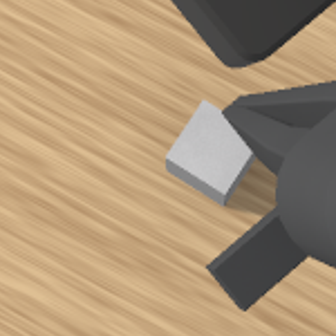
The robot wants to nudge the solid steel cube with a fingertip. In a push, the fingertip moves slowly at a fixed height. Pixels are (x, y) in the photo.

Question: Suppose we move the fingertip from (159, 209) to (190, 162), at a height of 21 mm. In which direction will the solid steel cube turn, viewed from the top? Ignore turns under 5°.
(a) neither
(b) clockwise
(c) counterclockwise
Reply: b
